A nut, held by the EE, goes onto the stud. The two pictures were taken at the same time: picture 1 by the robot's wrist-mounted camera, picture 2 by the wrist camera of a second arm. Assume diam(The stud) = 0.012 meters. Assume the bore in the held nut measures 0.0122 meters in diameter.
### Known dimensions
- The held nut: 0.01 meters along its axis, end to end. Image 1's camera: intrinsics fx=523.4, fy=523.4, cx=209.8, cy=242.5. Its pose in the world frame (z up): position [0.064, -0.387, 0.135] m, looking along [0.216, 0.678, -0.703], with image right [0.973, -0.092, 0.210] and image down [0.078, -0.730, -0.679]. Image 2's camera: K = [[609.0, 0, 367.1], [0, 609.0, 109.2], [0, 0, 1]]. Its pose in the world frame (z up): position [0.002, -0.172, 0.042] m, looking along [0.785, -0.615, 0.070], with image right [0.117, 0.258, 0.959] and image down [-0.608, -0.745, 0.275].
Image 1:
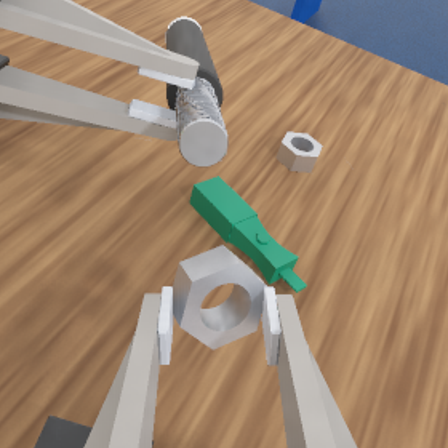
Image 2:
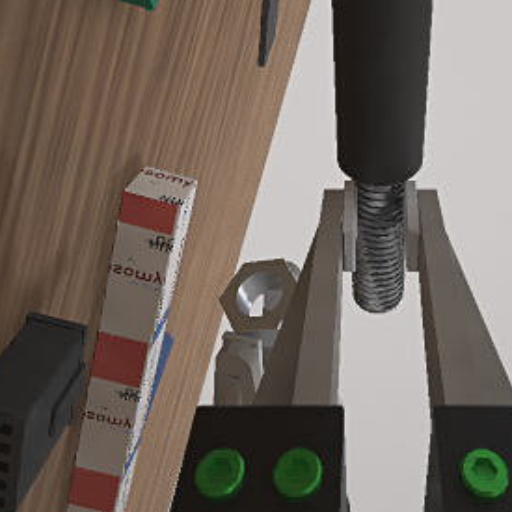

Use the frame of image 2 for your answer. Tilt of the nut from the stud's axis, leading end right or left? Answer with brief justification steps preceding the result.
Leading end at (259, 293)
10 mm back along its center line: (271, 310)
If it were straight, that would be at (263, 318)
The difference has a component of 8.0 px right
At about 3.83 px/mm, that's 8.0 / 3.83 = 2.1 mm
Its tail end leans asin(2.1 / 10) = 12° that way, so its leading end points left
So: left

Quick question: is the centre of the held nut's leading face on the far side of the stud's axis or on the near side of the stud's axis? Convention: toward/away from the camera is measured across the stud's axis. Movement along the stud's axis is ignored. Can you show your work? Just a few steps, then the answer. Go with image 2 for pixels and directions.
Image 2: leading end at (259, 293), stud at (378, 294)
Image 1: leading end at (210, 286), stud at (203, 144)
Let g be the gap along the axis, d the offset away from image 2's camera, and s the offset to the right in image 2
s ≈ -28.4 mm
In image 2 it looks 0.5 mm out along the axis: 0.64 g - 0.76 d - 0.12 s = 0.5
In image 1 it looks 33.3 mm out along the axis: 0.35 g + 0.52 d - 0.78 s = 33.3
Solving: g = 11.6 mm, d = 13.6 mm
So: far side

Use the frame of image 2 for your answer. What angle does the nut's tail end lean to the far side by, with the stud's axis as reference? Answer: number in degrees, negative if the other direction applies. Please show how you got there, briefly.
Leading end at (259, 293)
10 mm back along its center line: (271, 310)
If it were straight, that would be at (263, 318)
The difference has a component of 6.1 px to the far side
At about 3.12 px/mm, that's 6.1 / 3.12 = 2.0 mm
Its tail end leans asin(2.0 / 10) = 12° that way, so its leading end points to the near side
So: 12

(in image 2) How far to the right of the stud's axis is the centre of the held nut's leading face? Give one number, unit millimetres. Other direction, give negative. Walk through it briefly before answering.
Leading end at (259, 293), stud at (378, 294)
Gap along the axis ≈ 11.7 mm
Pushed straight on, it lands at (254, 261)
Its miss has a component of 120.4 px left
Scale that way ≈ 4.25 px/mm
Offset = 120.4 / 4.25 = 28.3 mm
So: -28.3
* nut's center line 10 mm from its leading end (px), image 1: (225, 307)
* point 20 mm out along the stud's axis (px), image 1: (210, 180)
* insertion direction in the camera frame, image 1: [-0.07, -0.51, 0.85]
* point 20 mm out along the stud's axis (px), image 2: (377, 347)
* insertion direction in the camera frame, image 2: [0.00, -0.83, -0.55]
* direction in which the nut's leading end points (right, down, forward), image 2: [-0.18, -0.68, -0.71]
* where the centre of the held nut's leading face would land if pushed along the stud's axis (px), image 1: (207, 260)
